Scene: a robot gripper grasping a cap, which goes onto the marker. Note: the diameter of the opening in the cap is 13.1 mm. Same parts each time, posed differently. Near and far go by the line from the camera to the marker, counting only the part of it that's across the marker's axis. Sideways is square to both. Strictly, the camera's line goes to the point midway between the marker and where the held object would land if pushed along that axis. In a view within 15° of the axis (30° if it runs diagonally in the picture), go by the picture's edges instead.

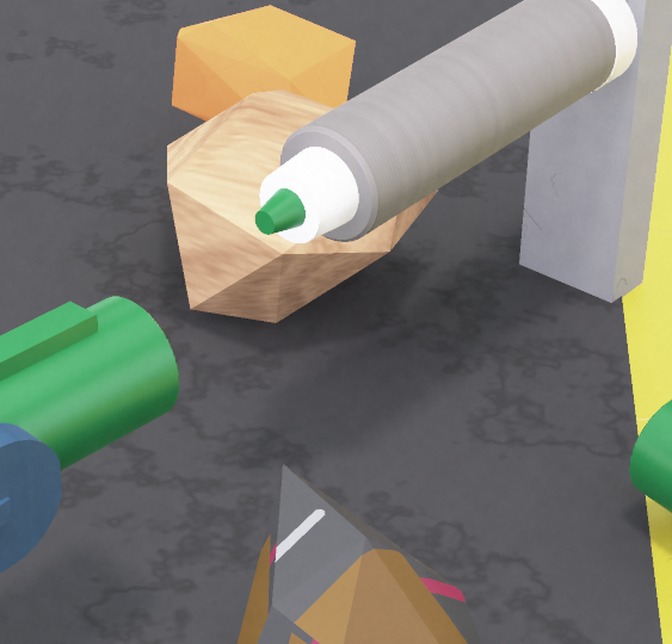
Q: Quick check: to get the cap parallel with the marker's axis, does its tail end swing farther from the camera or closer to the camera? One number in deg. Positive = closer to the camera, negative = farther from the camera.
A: 3
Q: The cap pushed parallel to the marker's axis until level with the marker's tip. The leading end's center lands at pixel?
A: [272, 270]
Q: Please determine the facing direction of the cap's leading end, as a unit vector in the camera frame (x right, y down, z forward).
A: [0.76, -0.38, 0.53]
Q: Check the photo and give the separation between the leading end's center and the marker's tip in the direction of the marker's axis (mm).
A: 26.9 mm

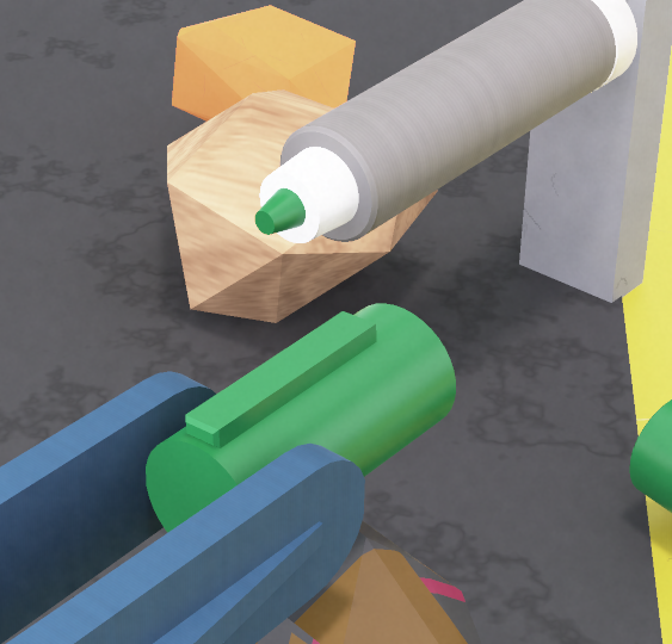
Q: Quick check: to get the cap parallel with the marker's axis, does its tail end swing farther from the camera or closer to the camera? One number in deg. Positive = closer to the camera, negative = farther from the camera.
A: 0
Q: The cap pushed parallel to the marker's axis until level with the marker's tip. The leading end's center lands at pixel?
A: [459, 323]
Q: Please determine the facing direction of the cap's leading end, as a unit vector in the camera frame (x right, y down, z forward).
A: [0.70, -0.42, 0.58]
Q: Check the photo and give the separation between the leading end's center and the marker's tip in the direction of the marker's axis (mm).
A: 11.8 mm

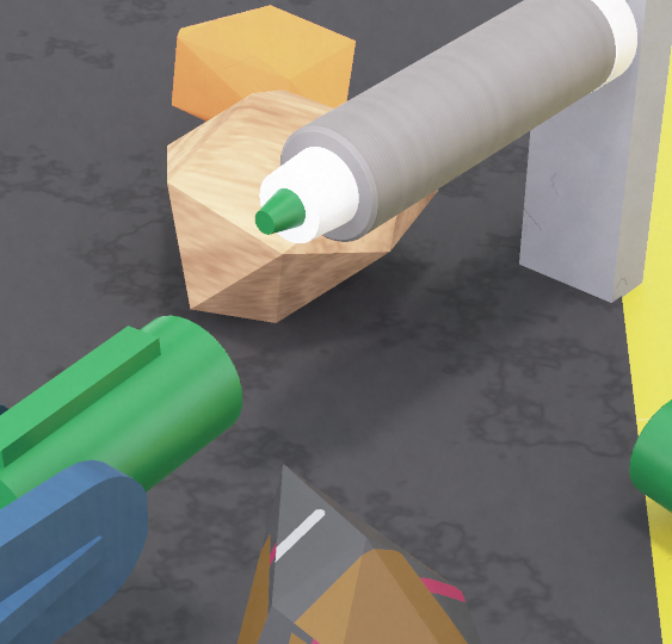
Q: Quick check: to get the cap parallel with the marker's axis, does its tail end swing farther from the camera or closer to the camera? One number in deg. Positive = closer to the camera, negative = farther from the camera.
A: -1
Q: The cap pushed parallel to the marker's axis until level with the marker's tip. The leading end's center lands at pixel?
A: [320, 290]
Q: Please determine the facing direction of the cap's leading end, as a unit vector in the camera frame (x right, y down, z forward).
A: [0.66, -0.46, 0.59]
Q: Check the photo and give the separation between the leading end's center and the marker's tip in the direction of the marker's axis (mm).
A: 25.5 mm

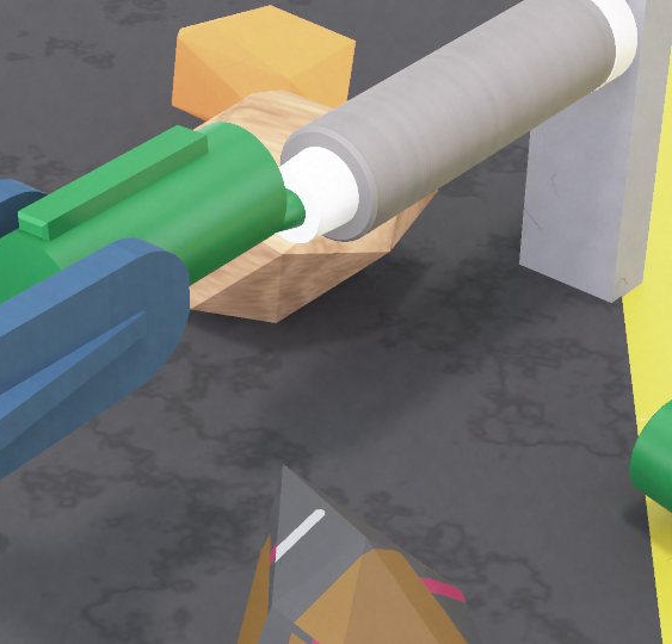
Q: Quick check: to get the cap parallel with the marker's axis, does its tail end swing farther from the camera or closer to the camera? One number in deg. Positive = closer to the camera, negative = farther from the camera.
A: 0
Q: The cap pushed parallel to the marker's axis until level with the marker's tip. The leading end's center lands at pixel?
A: [276, 159]
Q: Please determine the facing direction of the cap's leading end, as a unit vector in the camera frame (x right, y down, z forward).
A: [0.70, -0.42, 0.58]
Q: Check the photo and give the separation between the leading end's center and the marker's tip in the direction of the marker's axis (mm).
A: 7.4 mm

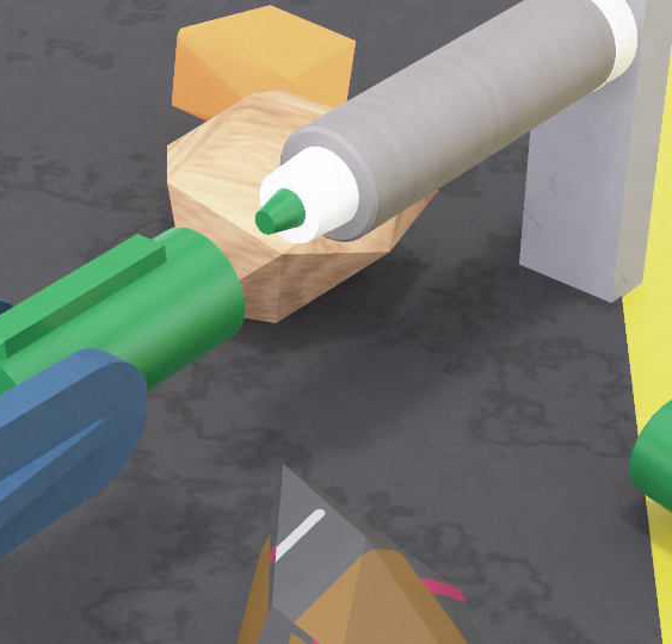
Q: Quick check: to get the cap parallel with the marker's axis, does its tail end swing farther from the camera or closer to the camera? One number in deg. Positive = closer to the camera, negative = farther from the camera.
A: 3
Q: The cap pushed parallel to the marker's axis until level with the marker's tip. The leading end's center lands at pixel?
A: [253, 250]
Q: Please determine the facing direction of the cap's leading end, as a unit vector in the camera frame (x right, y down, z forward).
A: [0.72, -0.44, 0.54]
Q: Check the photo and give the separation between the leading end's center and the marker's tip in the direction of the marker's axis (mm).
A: 10.7 mm
